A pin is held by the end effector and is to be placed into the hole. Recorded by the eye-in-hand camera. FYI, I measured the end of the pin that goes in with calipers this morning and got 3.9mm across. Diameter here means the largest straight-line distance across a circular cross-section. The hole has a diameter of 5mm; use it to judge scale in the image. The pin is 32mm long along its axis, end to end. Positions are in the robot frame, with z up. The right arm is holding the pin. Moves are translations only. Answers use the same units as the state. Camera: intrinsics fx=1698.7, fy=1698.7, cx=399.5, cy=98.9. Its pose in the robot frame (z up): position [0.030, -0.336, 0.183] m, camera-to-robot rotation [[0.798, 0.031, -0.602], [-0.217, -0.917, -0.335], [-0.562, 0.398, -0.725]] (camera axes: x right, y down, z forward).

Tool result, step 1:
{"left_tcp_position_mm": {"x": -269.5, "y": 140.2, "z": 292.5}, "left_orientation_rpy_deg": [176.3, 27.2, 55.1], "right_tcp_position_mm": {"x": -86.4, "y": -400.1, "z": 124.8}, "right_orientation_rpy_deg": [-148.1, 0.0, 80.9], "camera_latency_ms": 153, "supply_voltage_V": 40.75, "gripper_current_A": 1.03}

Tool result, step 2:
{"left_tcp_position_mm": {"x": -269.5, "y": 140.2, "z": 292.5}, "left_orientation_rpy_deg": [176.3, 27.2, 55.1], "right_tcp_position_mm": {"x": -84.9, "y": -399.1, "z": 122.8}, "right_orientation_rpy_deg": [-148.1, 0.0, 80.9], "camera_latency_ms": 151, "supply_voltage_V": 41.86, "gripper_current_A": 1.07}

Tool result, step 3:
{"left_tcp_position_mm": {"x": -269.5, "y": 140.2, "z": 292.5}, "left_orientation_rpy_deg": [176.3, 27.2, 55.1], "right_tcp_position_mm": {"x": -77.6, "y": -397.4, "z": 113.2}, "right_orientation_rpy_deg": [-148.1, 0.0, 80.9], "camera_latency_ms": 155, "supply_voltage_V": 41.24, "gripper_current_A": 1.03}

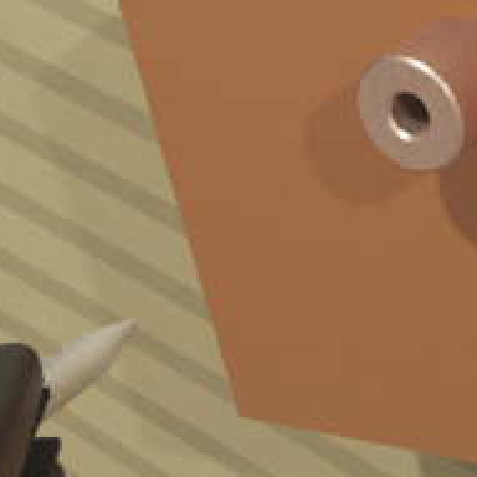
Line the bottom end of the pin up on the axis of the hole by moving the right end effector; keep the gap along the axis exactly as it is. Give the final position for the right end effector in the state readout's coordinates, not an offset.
{"x": -77.9, "y": -396.9, "z": 113.2}
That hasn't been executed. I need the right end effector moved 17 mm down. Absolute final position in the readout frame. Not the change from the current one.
{"x": -77.6, "y": -397.4, "z": 96.2}
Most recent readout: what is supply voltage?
41.24 V
